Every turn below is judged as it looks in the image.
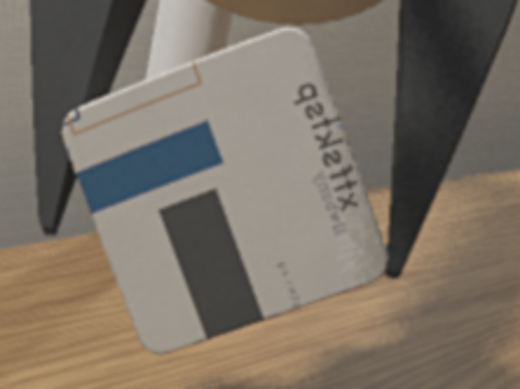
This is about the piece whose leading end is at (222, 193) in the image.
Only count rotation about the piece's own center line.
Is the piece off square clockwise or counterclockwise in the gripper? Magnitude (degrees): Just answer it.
27 deg counterclockwise
